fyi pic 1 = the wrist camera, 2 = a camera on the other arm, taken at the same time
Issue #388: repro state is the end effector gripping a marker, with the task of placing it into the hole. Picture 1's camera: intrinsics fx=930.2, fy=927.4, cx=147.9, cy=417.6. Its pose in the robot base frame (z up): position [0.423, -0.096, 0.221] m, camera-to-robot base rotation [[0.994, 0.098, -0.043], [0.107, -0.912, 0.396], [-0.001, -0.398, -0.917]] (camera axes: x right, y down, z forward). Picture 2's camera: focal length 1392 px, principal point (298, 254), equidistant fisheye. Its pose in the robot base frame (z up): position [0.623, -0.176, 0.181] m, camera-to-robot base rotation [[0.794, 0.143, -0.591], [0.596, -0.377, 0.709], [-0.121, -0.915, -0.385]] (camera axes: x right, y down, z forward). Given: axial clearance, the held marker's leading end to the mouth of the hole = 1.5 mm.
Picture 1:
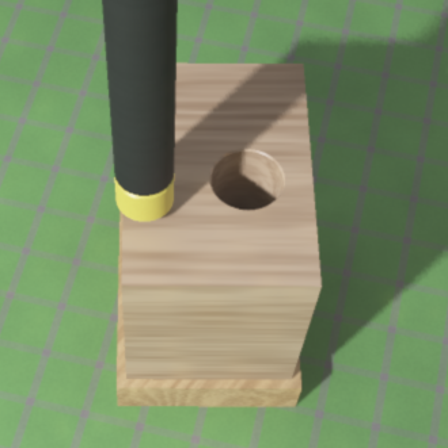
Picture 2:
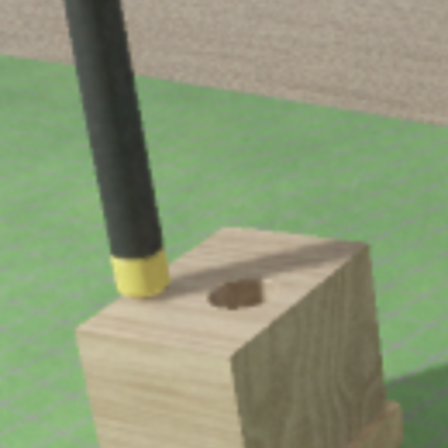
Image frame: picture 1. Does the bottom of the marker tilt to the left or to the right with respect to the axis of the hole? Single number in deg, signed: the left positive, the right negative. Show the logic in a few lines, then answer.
Bottom at (145, 200)
50 mm back along its center line: (140, 14)
If it were straight, that would be at (143, 14)
The difference has a component of 3.7 px to the left
At about 6.07 px/mm, that's 3.7 / 6.07 = 0.6 mm
Its rear end leans asin(0.6 / 50) = 1° that way, so its bottom points to the right
So: -1
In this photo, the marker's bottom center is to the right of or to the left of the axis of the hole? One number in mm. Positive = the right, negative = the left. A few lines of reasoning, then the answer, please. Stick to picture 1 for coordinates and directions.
Bottom at (145, 200), hole at (247, 179)
Gap along the axis ≈ 1.5 mm
Pushed straight in, it lands at (145, 204)
Its miss has a component of 99.9 px to the left
Scale that way ≈ 4.62 px/mm
Offset = 99.9 / 4.62 = 21.6 mm
So: -21.6
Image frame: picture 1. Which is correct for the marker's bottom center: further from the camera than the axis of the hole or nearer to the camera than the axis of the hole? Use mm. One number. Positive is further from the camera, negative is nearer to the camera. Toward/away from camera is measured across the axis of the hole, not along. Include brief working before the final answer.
Picture 1: bottom at (145, 200), hole at (247, 179)
Picture 2: bottom at (145, 288), hole at (243, 293)
Let g be the gap along the axis, d the offset away from picture 1's camera, and s the offset to the right in picture 1
s ≈ -21.6 mm
In picture 1 it looks -7.2 mm out along the axis: 0.62 g + 0.78 d + 0.07 s = -7.2
In picture 2 it looks 4.5 mm out along the axis: 0.91 g + 0.31 d - 0.27 s = 4.5
Solving: g = 1.4 mm, d = -8.4 mm
So: -8.4
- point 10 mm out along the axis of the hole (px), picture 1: (251, 148)
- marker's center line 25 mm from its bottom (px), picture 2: (125, 185)
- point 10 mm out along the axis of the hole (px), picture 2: (236, 252)
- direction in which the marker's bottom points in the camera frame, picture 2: [0.13, 0.92, 0.38]
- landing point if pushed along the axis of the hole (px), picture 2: (146, 294)
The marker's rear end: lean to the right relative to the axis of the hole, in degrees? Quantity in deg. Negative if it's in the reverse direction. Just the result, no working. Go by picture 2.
-1
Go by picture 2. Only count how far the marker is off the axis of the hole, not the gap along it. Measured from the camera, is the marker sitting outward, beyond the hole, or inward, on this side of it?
Outward
